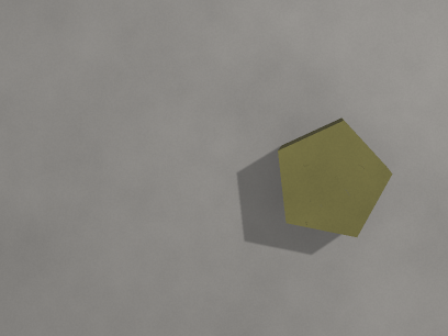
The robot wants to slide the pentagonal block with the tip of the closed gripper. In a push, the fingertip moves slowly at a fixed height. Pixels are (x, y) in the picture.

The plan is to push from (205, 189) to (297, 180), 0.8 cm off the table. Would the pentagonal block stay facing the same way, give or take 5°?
Yes.
